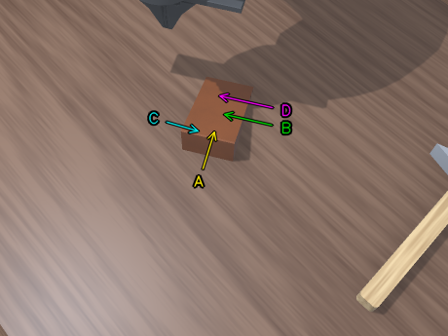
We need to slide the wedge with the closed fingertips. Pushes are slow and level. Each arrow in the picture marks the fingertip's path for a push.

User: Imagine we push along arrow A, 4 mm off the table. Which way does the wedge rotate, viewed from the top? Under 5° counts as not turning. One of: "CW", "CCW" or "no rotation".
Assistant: no rotation
